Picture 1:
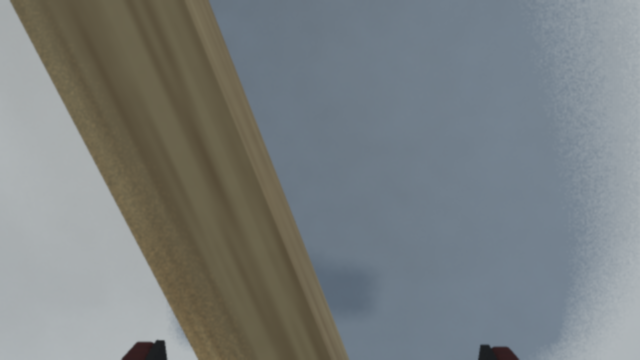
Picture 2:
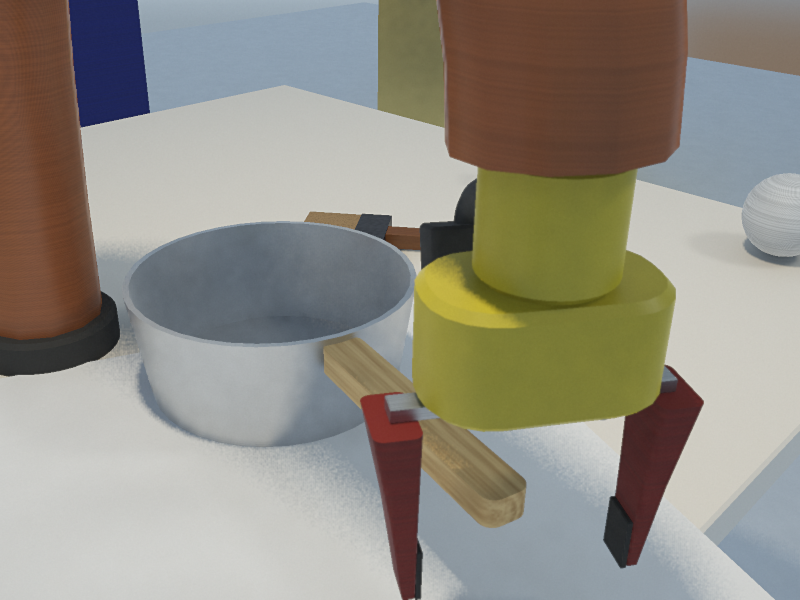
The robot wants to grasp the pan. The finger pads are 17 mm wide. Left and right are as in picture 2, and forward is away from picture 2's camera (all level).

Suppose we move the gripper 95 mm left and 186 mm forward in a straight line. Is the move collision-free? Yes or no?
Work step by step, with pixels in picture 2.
Path of the gripper's tip: (515, 569) to (318, 339)
Height above the table: 32 mm to 32 mm
After 128 mm, a finger hits the pan at (282, 314).
Answer: No
